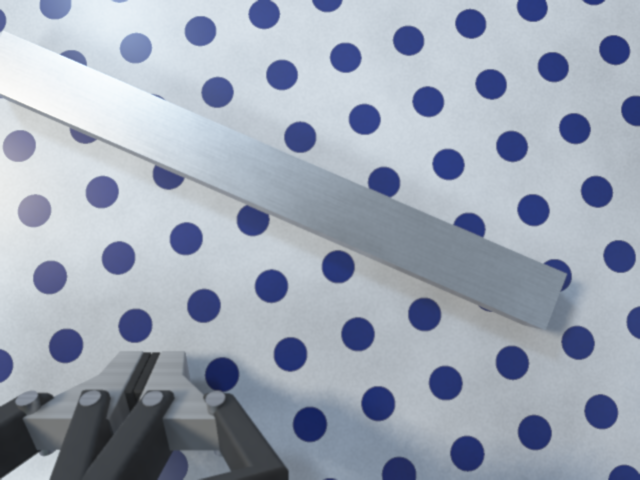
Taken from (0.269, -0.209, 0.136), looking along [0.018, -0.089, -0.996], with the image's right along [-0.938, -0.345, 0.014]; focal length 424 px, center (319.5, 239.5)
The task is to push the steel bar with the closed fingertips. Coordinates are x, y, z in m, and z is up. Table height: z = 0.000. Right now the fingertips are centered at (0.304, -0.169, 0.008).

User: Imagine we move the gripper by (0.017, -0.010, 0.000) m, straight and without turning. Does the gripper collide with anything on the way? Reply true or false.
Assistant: false

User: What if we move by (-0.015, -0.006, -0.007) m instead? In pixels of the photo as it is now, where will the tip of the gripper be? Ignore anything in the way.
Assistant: (216, 358)

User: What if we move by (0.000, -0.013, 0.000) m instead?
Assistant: (172, 323)

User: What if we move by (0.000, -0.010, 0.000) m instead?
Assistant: (168, 334)
